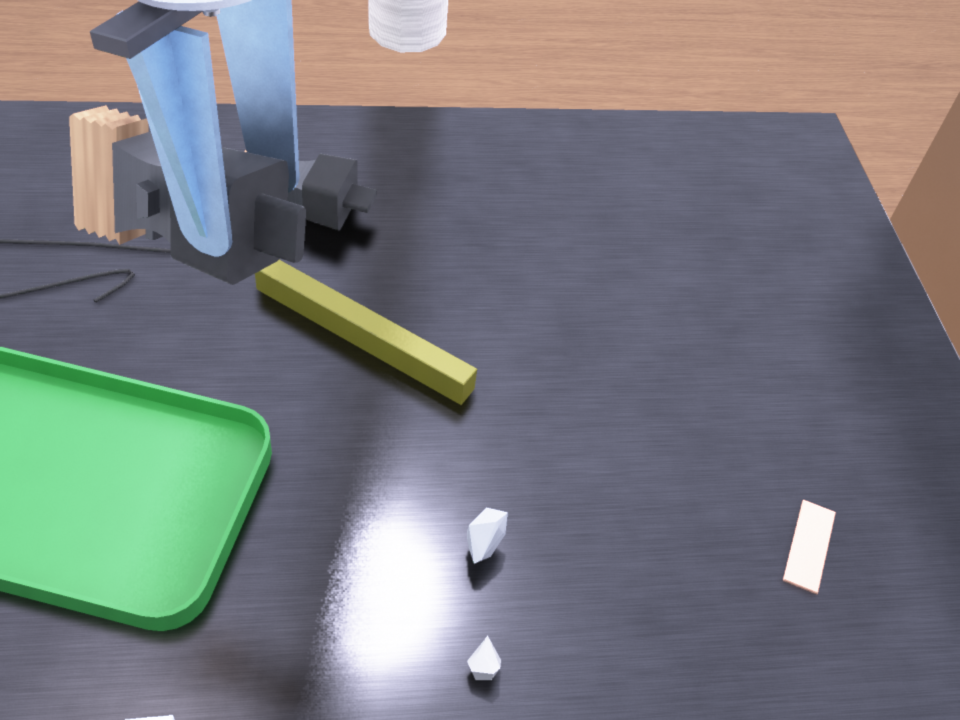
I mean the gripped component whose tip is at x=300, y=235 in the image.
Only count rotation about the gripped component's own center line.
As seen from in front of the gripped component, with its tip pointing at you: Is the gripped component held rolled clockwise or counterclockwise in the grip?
Clockwise

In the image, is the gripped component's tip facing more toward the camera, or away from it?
Toward
